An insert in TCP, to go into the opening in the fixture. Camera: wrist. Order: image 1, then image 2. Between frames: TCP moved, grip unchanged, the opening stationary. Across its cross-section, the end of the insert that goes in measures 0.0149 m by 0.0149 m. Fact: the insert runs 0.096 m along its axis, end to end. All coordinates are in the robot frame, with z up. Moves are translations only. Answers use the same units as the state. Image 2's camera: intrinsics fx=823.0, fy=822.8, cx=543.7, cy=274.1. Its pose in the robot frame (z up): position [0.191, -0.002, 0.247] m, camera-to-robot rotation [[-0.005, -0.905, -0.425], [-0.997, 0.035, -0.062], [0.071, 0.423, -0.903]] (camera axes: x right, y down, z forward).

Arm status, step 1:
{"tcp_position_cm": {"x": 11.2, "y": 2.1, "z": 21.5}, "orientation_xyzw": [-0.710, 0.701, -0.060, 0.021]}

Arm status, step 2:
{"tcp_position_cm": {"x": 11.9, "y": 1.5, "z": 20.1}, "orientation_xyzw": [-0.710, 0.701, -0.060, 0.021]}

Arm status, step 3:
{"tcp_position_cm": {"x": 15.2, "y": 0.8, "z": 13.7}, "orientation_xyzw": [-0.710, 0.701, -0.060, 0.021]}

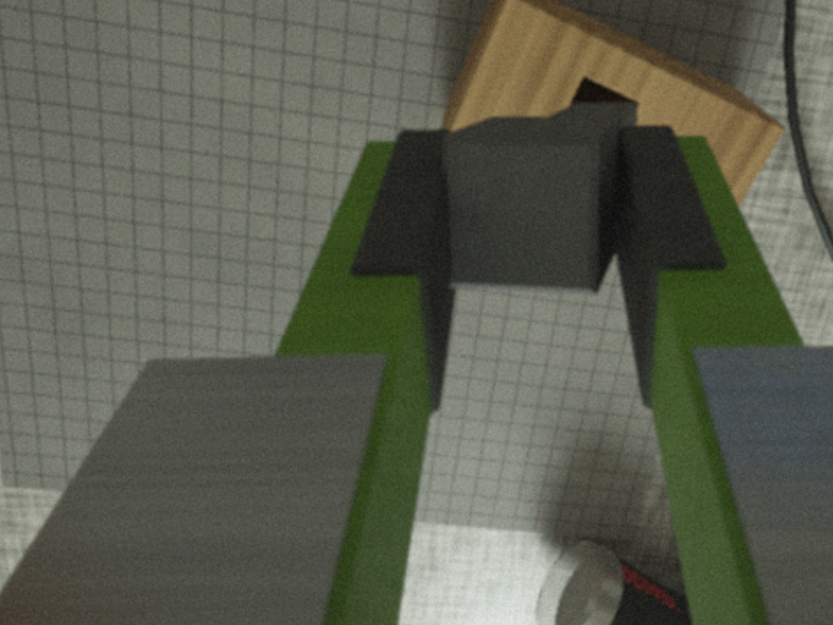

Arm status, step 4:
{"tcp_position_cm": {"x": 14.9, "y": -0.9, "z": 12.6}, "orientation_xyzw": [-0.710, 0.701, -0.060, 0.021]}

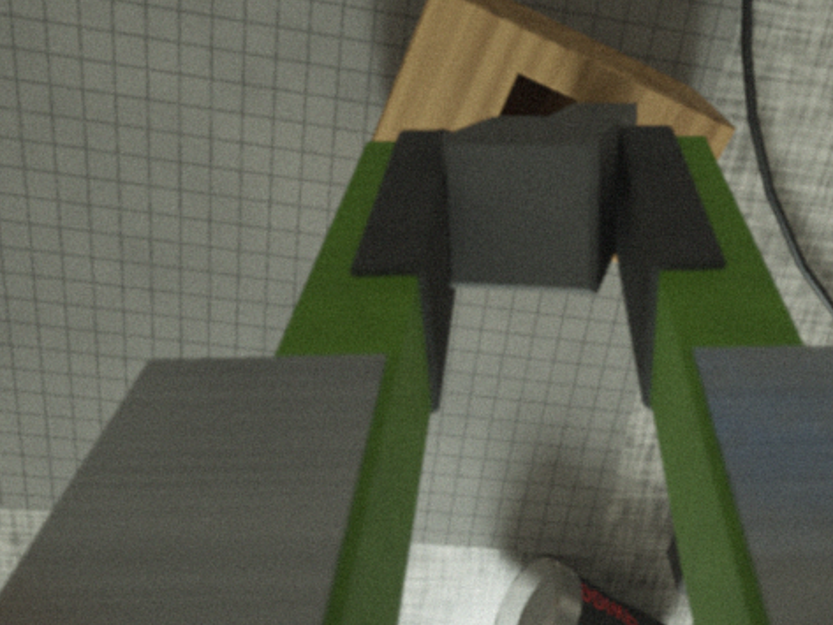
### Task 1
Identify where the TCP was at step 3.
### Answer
{"x": 15.2, "y": 0.8, "z": 13.7}
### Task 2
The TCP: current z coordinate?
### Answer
12.6 cm
